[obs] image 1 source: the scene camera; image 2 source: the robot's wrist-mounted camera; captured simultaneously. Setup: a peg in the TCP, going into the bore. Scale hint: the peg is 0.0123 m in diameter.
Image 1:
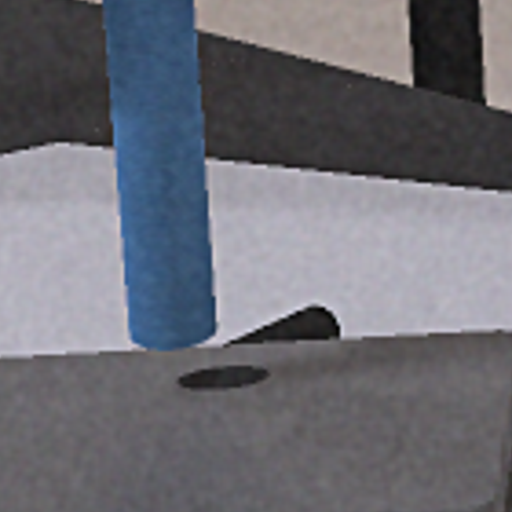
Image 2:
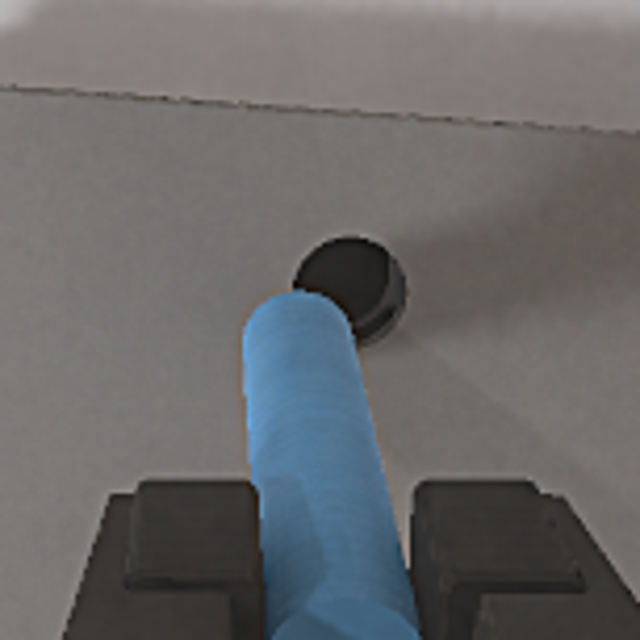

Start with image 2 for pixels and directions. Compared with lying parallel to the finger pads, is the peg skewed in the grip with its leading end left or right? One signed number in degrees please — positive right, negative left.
0

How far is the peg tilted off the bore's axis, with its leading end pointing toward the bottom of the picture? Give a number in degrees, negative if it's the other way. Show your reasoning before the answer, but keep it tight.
Leading end at (297, 342)
50 mm back along its center line: (328, 557)
If it were straight, that would be at (324, 436)
The difference has a component of 123.9 px toward the bottom of the picture
At about 11.62 px/mm, that's 123.9 / 11.62 = 10.7 mm
Its back end leans asin(10.7 / 50) = 12° that way, so its leading end points toward the top of the picture
=> -12

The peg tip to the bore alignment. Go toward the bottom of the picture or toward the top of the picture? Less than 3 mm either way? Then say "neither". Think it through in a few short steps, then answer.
Leading end at (297, 342), bore at (349, 293)
Gap along the axis ≈ 8.3 mm
Pushed straight in, it lands at (294, 331)
Its miss has a component of 38.9 px toward the bottom of the picture
Scale that way ≈ 8.48 px/mm
Offset = 38.9 / 8.48 = 4.6 mm
=> Up

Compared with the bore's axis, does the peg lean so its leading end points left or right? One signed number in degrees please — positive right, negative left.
-1
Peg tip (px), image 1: (173, 331)
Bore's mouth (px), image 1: (223, 377)
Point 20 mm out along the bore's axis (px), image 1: (214, 239)
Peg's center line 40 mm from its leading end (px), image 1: (153, 65)
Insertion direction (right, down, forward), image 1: [0.05, 0.99, 0.09]
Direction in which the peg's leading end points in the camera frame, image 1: [0.02, 0.95, 0.30]
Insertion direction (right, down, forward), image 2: [0.09, -0.20, 0.98]
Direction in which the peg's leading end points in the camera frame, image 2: [0.07, -0.40, 0.91]
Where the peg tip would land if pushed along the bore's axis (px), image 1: (177, 388)

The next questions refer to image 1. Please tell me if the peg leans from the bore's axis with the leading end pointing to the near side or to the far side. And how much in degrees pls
Far side, 12°

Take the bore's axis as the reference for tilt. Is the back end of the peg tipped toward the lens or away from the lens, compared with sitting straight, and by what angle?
Toward the lens, 12°

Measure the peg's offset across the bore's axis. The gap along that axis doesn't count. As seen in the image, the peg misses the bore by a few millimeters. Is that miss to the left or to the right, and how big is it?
To the left, 6.6 mm
